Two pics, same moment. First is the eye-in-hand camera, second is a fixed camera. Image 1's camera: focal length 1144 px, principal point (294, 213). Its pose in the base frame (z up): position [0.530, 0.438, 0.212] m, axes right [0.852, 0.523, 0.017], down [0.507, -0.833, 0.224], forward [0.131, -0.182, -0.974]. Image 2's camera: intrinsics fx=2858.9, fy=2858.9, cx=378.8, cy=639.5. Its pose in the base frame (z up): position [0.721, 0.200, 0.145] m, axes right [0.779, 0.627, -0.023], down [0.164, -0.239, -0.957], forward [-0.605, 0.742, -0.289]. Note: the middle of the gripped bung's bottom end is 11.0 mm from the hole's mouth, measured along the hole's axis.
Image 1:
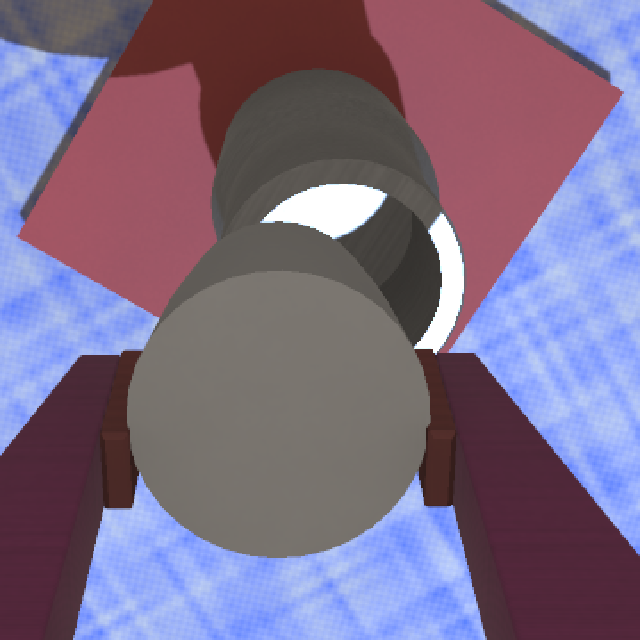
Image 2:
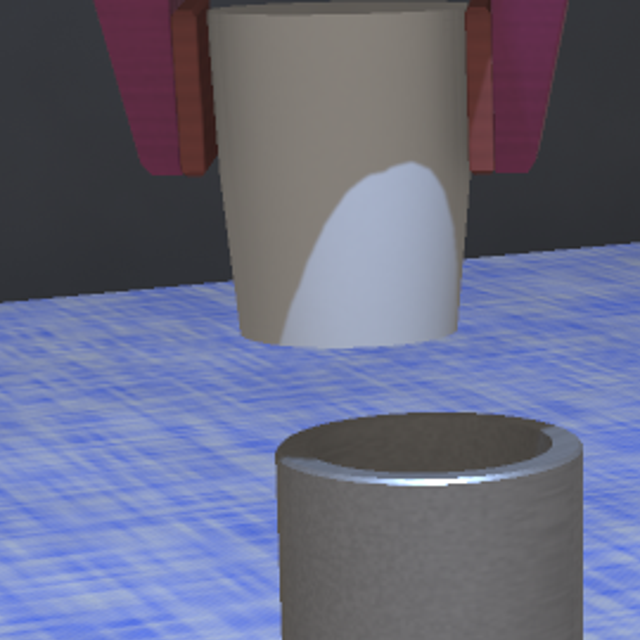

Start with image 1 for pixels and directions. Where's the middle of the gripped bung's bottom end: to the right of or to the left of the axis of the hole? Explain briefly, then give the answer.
Leading end at (277, 314), hole at (341, 283)
Gap along the axis ≈ 11.0 mm
Pushed straight in, it lands at (277, 285)
Its miss has a component of 63.4 px left
Scale that way ≈ 8.58 px/mm
Offset = 63.4 / 8.58 = 7.4 mm
Answer: Left
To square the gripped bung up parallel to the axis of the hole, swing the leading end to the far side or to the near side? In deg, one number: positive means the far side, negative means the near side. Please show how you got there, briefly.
If it were straight, the gripped bung would be seen about 18° from end-on
It's seen about 16° from end-on
Its tail end leans 18 - 16 = 2° to the near side, so its leading end points to the far side
Answer: -2
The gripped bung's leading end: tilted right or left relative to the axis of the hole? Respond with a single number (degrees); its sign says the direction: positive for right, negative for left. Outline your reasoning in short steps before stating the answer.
Leading end at (277, 314)
20 mm back along its center line: (278, 377)
If it were straight, that would be at (278, 383)
The difference has a component of 0.6 px right
At about 11.1 px/mm, that's 0.6 / 11.1 = 0.1 mm
Its tail end leans asin(0.1 / 20) = 0° that way
Answer: 0
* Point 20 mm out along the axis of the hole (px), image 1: (352, 340)
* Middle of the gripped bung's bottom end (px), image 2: (349, 330)
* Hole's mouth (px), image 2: (429, 444)
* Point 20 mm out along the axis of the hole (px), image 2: (425, 235)
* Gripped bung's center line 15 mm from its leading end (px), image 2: (345, 170)
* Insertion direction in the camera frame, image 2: [0.02, 0.96, 0.29]
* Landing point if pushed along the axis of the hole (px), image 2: (352, 444)
